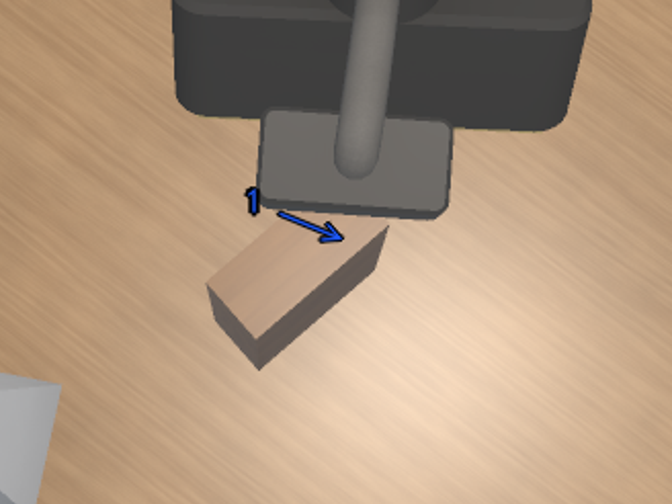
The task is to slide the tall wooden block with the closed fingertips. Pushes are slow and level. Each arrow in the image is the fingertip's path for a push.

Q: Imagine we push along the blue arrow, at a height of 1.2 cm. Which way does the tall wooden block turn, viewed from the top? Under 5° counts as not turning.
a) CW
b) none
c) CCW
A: a

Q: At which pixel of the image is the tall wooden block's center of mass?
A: (296, 275)

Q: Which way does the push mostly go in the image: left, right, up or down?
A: right

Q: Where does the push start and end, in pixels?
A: From (279, 213) to (339, 238)
